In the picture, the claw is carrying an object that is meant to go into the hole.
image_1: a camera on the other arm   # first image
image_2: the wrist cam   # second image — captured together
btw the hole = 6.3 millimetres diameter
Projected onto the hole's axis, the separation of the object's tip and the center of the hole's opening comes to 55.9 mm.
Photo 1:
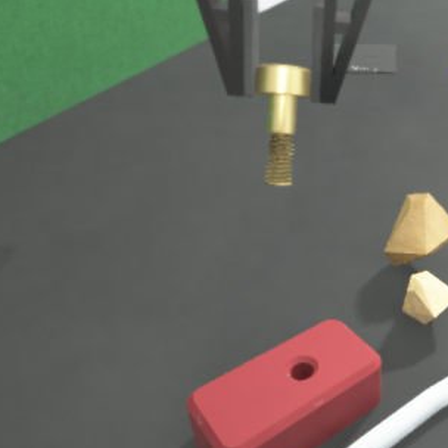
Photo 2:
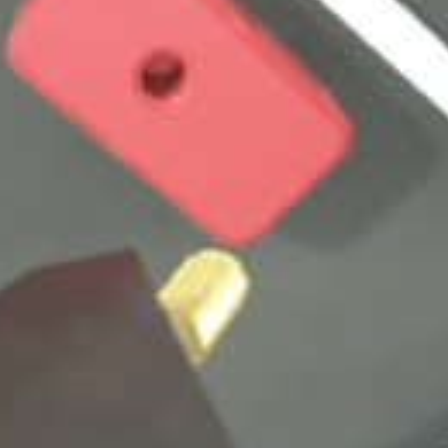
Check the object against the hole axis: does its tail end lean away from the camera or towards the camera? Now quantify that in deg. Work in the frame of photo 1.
22.6° away
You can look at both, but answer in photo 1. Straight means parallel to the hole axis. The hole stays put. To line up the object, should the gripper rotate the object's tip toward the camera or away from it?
Rotate the tip 22.6° away from the camera.
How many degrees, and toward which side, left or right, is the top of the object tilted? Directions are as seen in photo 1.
8.5 degrees, right
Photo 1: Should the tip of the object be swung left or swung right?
It should be swung right.
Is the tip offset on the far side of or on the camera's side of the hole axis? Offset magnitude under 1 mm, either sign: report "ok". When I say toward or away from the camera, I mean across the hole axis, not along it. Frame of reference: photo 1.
camera's side
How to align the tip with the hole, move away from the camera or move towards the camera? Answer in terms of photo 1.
away
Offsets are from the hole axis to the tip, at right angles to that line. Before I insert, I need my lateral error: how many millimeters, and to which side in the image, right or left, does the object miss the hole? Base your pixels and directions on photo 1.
1.2 mm, left
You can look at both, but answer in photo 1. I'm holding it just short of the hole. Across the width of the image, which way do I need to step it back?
To the right.
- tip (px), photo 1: (278, 184)
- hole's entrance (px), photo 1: (301, 367)
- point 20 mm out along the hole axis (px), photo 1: (296, 309)
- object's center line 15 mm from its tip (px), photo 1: (282, 114)
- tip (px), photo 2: (215, 280)
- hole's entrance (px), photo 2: (164, 80)
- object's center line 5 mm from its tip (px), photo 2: (196, 306)
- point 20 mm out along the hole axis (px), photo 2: (172, 131)
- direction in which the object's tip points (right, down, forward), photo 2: [0.44, -0.48, 0.76]
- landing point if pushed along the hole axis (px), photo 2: (176, 84)
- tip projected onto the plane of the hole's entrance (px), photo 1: (297, 372)
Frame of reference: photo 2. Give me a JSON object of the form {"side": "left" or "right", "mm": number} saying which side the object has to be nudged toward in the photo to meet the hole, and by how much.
{"side": "left", "mm": 1.5}
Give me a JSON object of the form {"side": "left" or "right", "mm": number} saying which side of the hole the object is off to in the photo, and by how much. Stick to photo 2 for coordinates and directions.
{"side": "right", "mm": 1.5}
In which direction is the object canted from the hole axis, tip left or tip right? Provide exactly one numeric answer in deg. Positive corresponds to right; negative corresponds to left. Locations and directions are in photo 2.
23.5
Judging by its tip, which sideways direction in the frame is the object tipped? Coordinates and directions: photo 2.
Right
